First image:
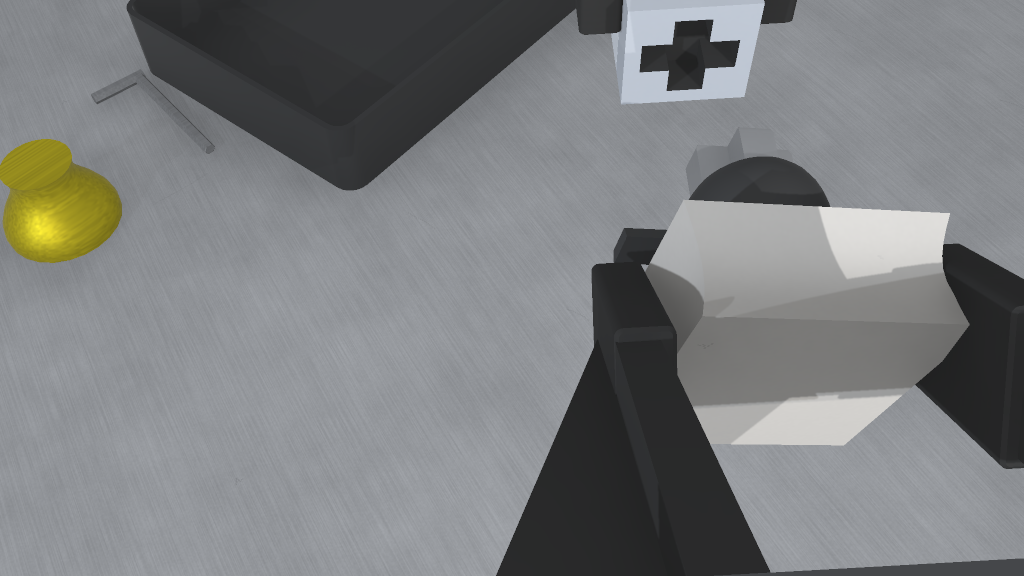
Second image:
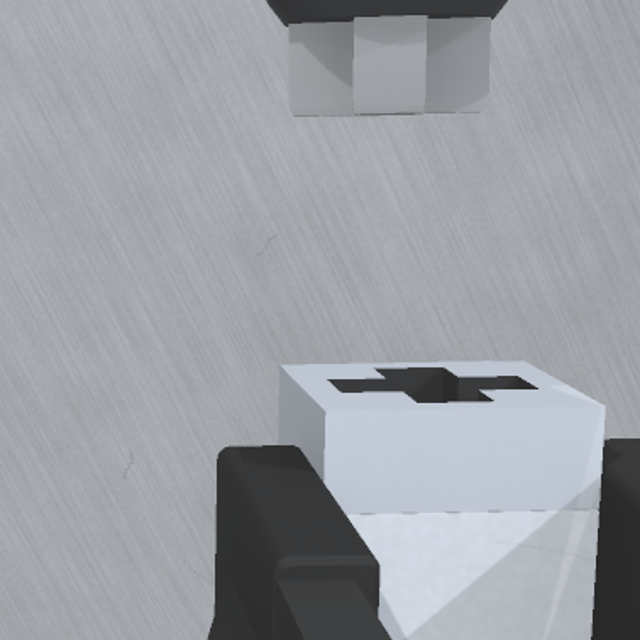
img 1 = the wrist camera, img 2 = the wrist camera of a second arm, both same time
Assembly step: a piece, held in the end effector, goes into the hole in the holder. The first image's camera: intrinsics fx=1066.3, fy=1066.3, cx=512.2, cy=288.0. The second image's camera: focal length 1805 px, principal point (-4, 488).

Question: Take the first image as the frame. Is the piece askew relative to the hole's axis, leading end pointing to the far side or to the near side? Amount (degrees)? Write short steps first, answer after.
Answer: Leading end at (737, 157)
30 mm back along its center line: (771, 330)
If it were straight, that would be at (772, 325)
The difference has a component of 4.9 px to the far side
At about 3.42 px/mm, that's 4.9 / 3.42 = 1.4 mm
Its rear end leans asin(1.4 / 30) = 3° that way, so its leading end points to the near side
=> near side, 3°
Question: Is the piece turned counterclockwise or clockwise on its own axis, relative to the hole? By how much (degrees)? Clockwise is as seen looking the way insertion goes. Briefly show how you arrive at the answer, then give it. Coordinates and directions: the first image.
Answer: Across its leading end, its midline runs from (692, 154) to (781, 159)
Matched to the hole, that would run from (690, 160) to (784, 154)
So it's rolled about 11° clockwise
=> clockwise, 11°
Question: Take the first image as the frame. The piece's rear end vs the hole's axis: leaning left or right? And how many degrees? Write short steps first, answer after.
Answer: Leading end at (737, 157)
30 mm back along its center line: (771, 330)
If it were straight, that would be at (772, 325)
The difference has a component of 1.8 px left
At about 7.35 px/mm, that's 1.8 / 7.35 = 0.2 mm
Its rear end leans asin(0.2 / 30) = 0° that way
=> 0°
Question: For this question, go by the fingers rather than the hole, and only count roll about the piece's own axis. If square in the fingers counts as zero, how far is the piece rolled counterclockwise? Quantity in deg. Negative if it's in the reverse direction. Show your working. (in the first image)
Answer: Across its leading end, its midline runs from (692, 154) to (781, 159)
Square in the fingers, that would run from (690, 160) to (784, 154)
So it's rolled about 11° clockwise
=> -11
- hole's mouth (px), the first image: (689, 56)
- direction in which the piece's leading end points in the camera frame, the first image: [-0.06, -0.87, 0.49]
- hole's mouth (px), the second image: (431, 384)
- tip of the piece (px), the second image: (386, 114)
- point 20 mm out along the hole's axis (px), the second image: (440, 136)
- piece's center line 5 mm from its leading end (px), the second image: (387, 49)
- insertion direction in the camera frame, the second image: [0.02, 0.97, 0.23]
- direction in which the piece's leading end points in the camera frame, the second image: [0.02, 0.98, 0.19]
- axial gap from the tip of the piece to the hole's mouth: 21.8 mm
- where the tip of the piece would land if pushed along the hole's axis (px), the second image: (377, 385)
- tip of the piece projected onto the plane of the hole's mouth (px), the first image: (716, 54)
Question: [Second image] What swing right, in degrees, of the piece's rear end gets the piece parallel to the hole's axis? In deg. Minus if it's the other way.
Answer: 1
